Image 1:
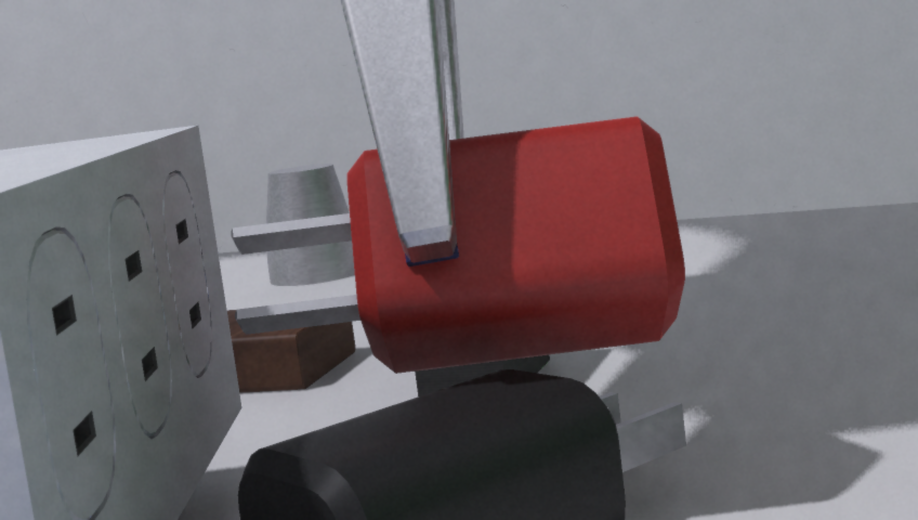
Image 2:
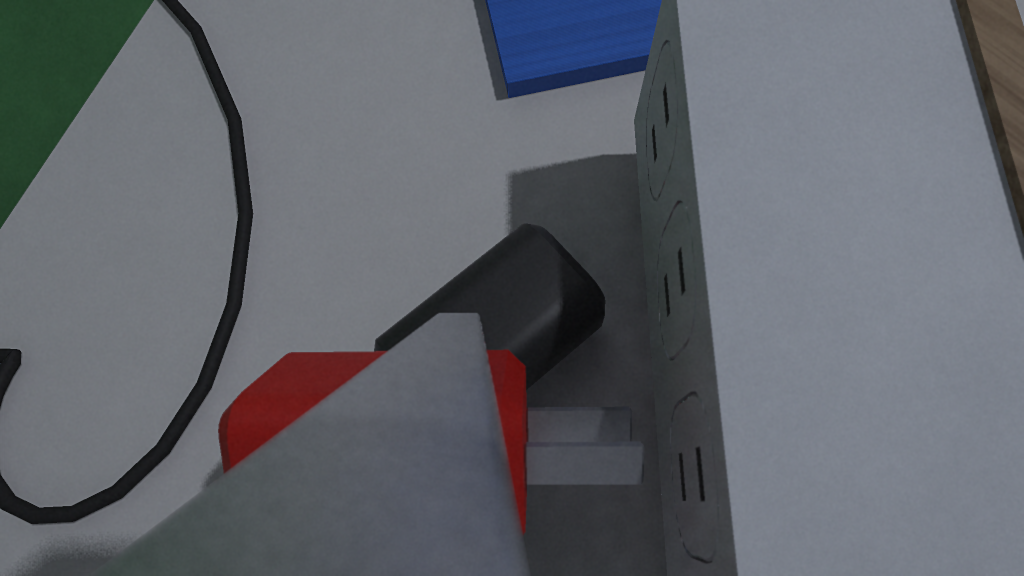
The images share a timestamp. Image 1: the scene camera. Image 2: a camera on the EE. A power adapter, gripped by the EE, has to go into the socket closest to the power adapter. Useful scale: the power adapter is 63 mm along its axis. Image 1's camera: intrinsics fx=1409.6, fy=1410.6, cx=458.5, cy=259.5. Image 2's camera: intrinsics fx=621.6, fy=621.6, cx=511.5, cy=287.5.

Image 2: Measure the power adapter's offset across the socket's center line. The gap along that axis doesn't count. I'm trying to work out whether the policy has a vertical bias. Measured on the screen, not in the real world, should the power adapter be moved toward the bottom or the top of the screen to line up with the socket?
Bottom
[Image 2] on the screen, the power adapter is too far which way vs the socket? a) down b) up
b
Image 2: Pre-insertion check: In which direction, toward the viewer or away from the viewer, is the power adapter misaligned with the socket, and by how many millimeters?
Away from the viewer, 1.6 mm
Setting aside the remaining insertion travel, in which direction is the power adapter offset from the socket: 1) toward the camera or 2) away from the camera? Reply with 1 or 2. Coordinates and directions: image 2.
2
